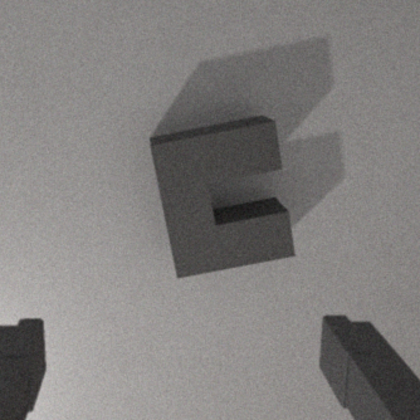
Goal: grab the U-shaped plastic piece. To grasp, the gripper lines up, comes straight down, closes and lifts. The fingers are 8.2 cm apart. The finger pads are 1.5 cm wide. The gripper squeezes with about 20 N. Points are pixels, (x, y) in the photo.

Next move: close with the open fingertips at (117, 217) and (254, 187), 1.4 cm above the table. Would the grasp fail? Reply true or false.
false
